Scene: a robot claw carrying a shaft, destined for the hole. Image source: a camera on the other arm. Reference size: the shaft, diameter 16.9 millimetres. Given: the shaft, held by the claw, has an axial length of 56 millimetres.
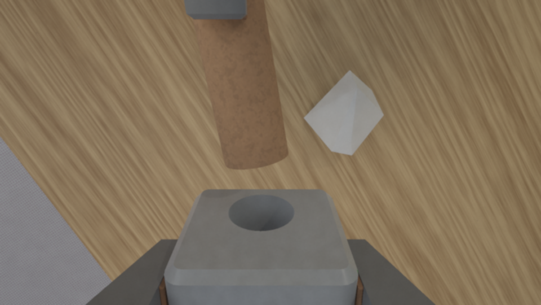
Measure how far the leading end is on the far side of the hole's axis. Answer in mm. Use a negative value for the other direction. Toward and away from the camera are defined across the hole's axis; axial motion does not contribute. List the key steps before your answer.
Leading end at (256, 157), hole at (261, 211)
Gap along the axis ≈ 12.9 mm
Pushed straight in, it lands at (257, 200)
Its miss has a component of 10.4 px to the far side
Scale that way ≈ 1.98 px/mm
Offset = 10.4 / 1.98 = 5.3 mm
Answer: 5.3
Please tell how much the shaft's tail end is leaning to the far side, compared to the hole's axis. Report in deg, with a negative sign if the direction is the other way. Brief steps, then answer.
If it were straight, the shaft would be seen about 67° from end-on
It's seen about 74° from end-on
Its tail end leans 74 - 67 = 7° to the far side, so its leading end points to the near side
Answer: 7
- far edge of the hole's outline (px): (261, 194)
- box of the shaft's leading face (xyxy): [225, 148, 288, 169]
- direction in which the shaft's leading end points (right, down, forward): [0.17, 0.95, 0.27]
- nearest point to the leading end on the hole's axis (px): (260, 166)
